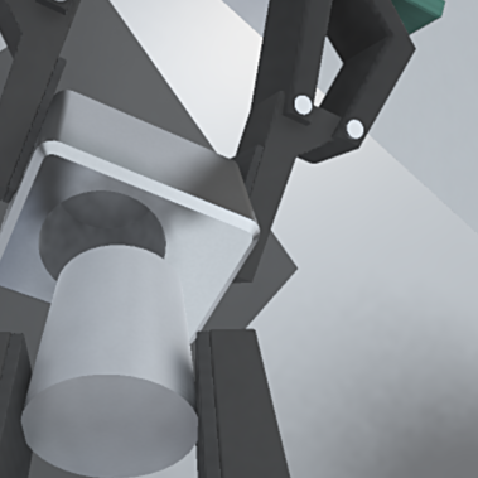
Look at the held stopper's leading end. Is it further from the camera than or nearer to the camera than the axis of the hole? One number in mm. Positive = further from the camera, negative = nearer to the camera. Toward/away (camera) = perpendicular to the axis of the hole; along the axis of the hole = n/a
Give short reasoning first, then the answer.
Leading end at [119, 292], hole at [102, 247]
Gap along the axis ≈ 13.4 mm
Pushed straight in, it lands at [120, 252]
Its miss has a component of 4.9 px further from the camera
Scale that way ≈ 4.2 px/mm
Offset = 4.9 / 4.2 = 1.2 mm
So: 1.2
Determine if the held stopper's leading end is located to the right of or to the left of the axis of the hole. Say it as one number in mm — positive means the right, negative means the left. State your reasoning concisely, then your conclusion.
Leading end at [119, 292], hole at [102, 247]
Gap along the axis ≈ 13.4 mm
Pushed straight in, it lands at [120, 252]
Its miss has a component of 18.5 px to the right
Scale that way ≈ 5.0 px/mm
Offset = 18.5 / 5.0 = 3.7 mm
So: 3.7
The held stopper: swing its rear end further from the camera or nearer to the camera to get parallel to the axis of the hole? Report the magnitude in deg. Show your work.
If it were straight, the held stopper would be seen about 37° from end-on
It's seen about 45° from end-on
Its rear end leans 45 - 37 = 8° further from the camera, so its leading end points nearer to the camera
So: 8° nearer
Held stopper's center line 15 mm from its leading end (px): [115, 357]
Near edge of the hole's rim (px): [104, 190]
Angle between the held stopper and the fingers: 0°
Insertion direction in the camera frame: [-0.04, -0.49, 0.87]
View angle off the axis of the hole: 33°
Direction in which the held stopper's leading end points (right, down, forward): [0.00, -0.61, 0.79]
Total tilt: 9°
